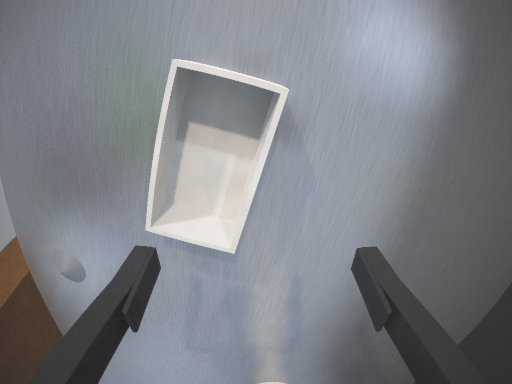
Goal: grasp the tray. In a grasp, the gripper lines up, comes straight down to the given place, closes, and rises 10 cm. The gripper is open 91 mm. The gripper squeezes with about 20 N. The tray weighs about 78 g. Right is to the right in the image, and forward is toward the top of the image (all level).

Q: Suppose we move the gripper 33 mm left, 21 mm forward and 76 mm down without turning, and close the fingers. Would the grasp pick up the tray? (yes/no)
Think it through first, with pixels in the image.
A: Open fingertips: (144, 160) and (274, 159)
Their height above the table: 34 mm
Way in: clear.
The fingers overlap it by 9 mm from their tips.
Width at the pads: 77 mm
Once gripped, the pads press on it about 15° from head-on.
Weight: about 78 g
Center of mass: (211, 155), 3 mm horizontally from the middle of where it's gripped
The pads can hold that.
Answer: yes

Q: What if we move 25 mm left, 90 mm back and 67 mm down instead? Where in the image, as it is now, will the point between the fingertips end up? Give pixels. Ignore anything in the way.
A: (226, 287)

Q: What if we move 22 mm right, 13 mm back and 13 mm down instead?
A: (298, 262)
